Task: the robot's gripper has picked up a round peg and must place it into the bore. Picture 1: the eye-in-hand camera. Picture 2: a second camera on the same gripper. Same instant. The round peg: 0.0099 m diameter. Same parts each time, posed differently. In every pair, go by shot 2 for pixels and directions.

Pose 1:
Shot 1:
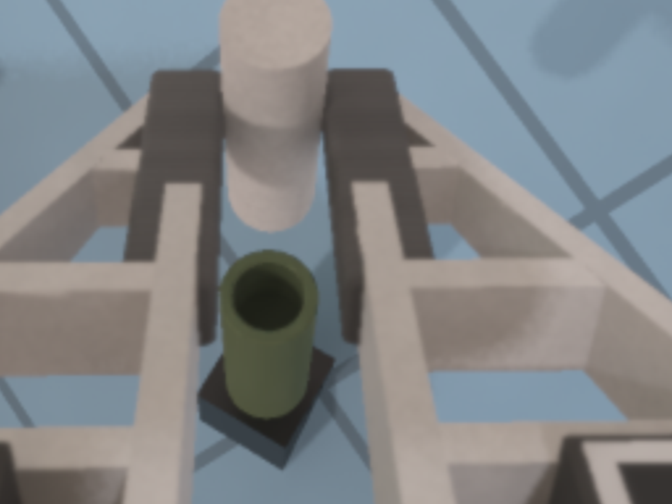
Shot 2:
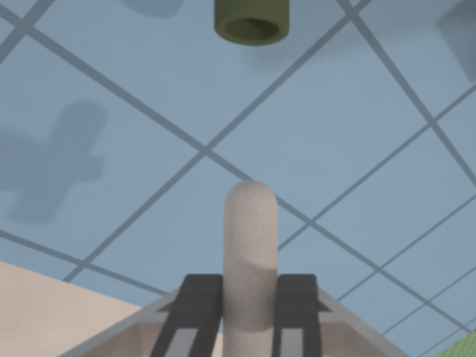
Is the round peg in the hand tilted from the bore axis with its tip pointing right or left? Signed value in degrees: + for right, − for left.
0
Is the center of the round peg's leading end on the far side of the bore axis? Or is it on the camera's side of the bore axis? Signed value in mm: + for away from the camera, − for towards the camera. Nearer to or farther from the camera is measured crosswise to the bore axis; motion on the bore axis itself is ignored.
0
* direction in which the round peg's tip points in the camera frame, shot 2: [0.00, -1.00, 0.07]
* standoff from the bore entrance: 28 mm

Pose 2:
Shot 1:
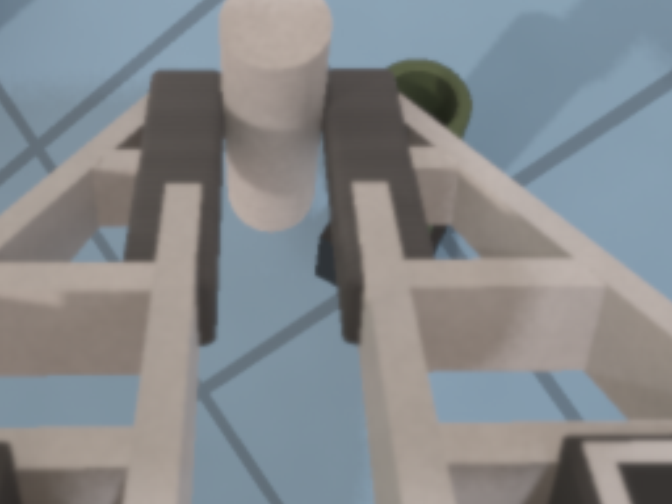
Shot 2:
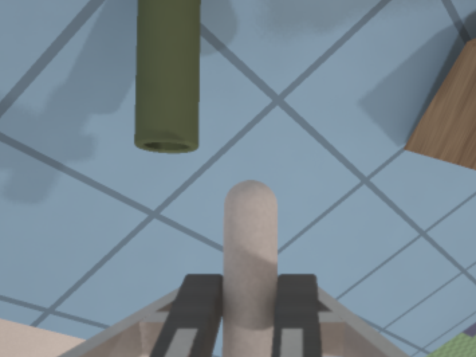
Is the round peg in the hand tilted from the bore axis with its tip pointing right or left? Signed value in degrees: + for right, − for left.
0
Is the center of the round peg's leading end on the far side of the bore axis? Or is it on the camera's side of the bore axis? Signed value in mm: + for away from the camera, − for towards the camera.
-25
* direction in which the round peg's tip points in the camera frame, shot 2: [0.00, -1.00, 0.07]
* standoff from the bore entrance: 11 mm

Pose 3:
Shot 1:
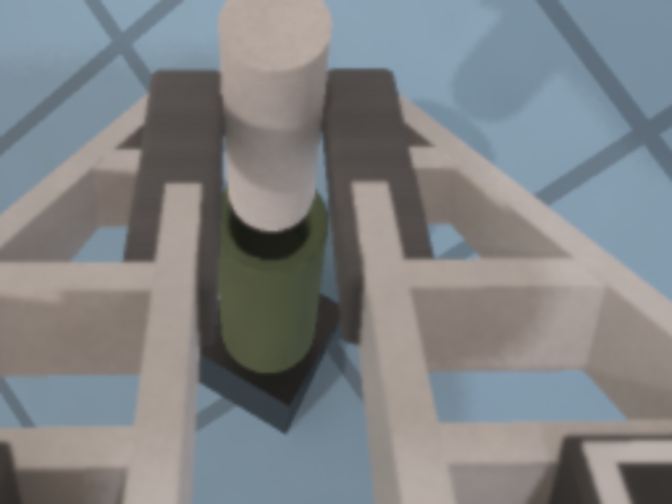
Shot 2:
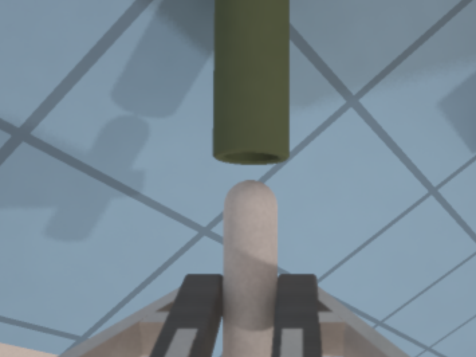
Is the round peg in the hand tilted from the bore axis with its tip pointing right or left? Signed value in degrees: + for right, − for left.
0
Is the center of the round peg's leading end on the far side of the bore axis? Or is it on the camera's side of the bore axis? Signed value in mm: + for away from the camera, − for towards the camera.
0
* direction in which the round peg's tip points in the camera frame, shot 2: [0.00, -1.00, 0.08]
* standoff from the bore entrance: 4 mm

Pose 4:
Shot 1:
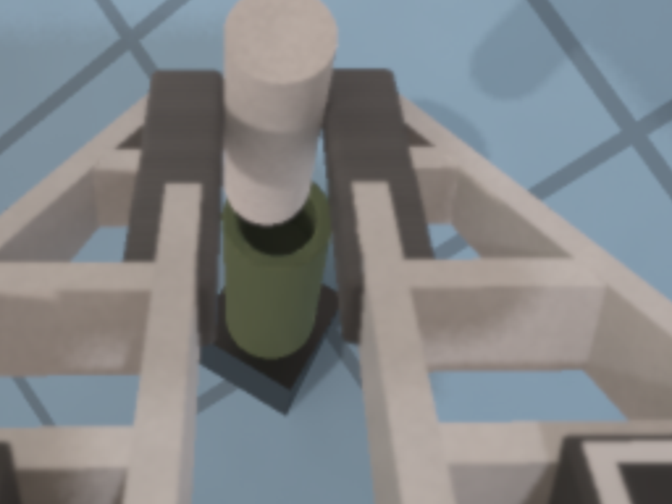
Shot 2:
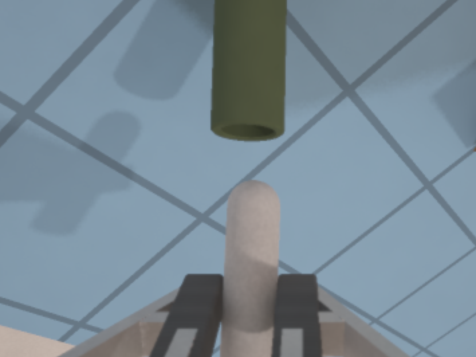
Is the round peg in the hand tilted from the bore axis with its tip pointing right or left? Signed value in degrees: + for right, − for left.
1
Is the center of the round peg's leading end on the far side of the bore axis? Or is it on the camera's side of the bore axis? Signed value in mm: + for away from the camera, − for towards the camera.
-2
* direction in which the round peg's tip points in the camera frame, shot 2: [0.03, -0.99, 0.14]
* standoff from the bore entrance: 10 mm
